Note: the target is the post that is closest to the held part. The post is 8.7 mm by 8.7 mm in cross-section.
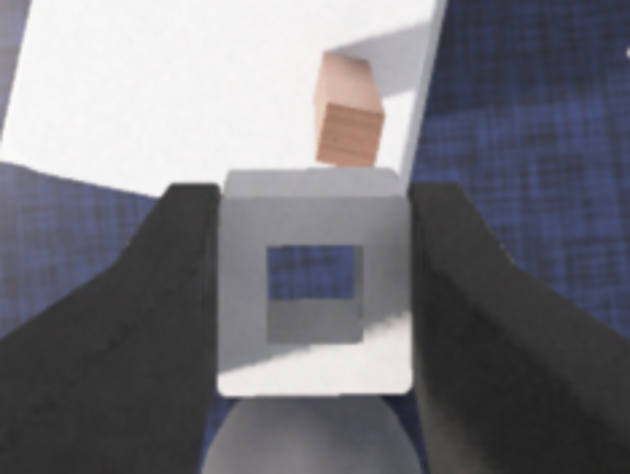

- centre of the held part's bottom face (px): x=311, y=254
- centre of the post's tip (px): x=350, y=138
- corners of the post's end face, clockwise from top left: x=327, y=102, x=386, y=114, x=373, y=174, x=314, y=161
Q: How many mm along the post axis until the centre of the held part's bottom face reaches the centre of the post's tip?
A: Hard to tell from nearly end-on: about 28 to 46 mm. A side view would help.
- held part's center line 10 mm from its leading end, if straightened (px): x=311, y=291
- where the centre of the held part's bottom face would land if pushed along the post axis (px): x=309, y=156
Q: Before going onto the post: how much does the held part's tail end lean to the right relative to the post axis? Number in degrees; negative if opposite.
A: +2
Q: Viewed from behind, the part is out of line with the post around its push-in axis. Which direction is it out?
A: Counterclockwise
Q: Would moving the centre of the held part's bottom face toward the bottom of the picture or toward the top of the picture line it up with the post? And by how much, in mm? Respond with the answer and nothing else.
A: 3 mm up
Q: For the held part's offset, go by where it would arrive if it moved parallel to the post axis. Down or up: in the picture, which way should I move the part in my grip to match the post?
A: up
